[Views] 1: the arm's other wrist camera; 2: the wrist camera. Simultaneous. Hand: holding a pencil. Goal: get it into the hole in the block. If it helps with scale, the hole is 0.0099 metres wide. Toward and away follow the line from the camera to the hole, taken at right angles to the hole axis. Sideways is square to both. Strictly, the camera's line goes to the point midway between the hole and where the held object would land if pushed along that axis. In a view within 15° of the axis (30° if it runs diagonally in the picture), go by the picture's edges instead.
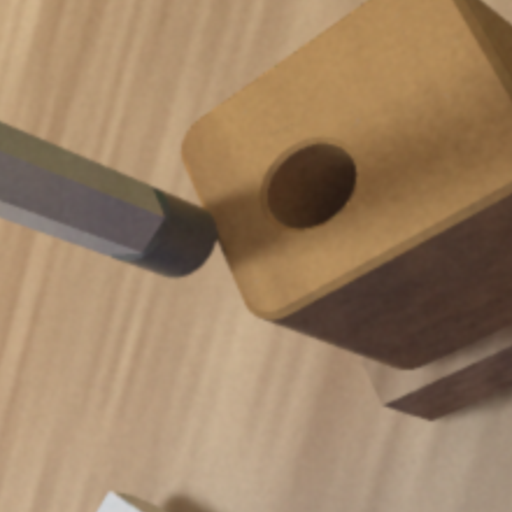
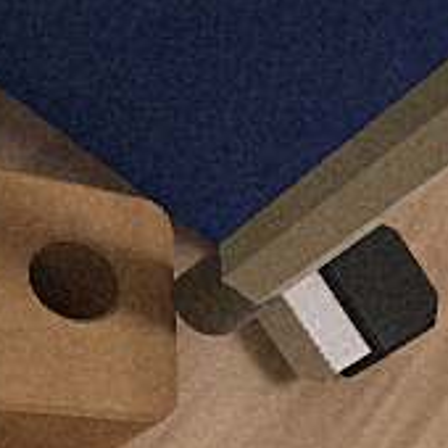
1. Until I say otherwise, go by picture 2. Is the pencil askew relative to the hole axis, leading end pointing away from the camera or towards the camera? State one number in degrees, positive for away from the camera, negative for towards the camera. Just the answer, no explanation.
-1
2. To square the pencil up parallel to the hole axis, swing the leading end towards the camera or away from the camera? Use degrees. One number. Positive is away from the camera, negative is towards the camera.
1
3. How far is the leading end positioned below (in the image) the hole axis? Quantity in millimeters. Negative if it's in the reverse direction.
11
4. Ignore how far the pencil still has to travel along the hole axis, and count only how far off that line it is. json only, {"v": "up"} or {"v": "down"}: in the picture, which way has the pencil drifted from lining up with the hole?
{"v": "down"}
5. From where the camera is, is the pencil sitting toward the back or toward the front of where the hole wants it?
back
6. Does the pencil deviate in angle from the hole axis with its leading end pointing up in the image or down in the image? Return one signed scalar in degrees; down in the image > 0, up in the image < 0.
1
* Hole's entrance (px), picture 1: (308, 184)
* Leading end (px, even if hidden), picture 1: (185, 243)
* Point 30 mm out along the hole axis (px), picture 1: (160, 109)
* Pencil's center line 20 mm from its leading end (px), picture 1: (88, 205)
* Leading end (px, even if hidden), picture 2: (205, 304)
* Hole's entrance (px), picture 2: (77, 278)
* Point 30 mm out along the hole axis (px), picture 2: (197, 173)
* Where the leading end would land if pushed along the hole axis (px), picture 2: (200, 308)
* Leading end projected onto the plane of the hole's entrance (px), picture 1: (191, 245)
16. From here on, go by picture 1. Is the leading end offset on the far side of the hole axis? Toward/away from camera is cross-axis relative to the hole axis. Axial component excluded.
Yes
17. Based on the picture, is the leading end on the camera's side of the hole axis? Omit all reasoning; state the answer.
No
